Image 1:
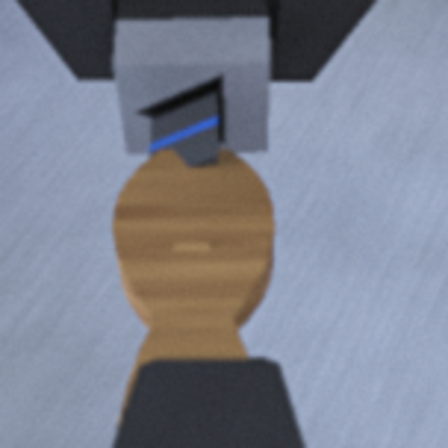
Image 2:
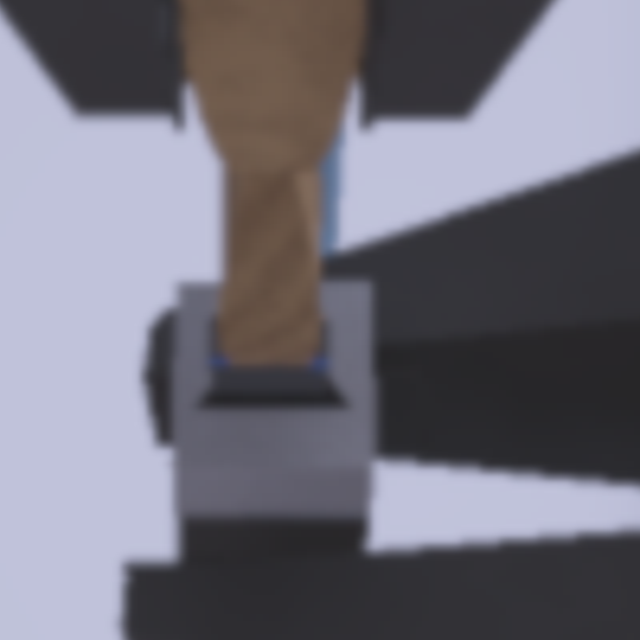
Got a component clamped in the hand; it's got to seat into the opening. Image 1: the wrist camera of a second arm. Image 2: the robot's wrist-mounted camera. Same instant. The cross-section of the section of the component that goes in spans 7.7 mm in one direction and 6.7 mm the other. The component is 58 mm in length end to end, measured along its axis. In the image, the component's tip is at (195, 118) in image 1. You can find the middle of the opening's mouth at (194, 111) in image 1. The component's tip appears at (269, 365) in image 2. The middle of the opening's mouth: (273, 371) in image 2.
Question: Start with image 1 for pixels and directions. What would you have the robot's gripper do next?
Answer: It's lined up and straight, so push it straight in.
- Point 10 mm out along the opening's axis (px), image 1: (193, 190)
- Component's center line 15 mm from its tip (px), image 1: (194, 241)
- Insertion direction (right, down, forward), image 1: [0.00, -0.81, 0.59]
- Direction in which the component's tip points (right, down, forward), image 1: [0.00, -0.80, 0.59]
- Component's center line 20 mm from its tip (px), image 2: (270, 176)
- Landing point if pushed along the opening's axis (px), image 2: (269, 372)
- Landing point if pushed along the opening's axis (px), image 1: (195, 113)
